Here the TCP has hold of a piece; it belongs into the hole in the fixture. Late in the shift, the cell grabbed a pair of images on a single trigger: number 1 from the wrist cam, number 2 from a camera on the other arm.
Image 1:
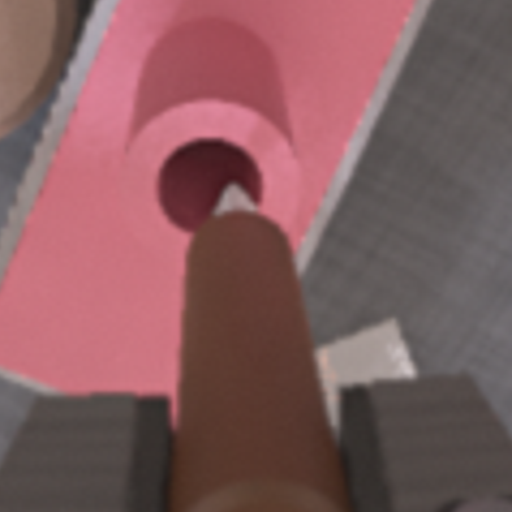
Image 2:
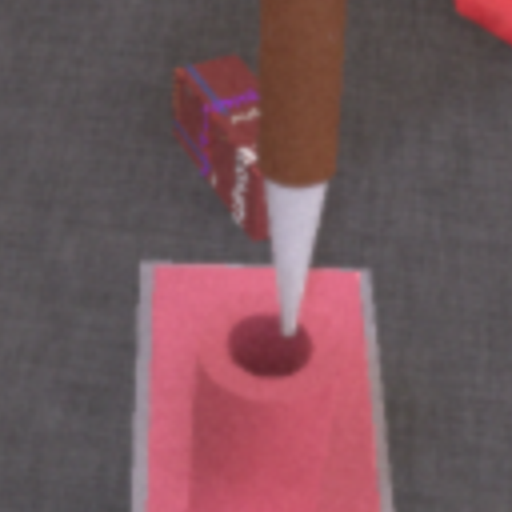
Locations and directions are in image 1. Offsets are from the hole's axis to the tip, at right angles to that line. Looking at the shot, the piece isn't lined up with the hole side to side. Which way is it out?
Right

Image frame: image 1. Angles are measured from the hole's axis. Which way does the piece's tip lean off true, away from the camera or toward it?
Away
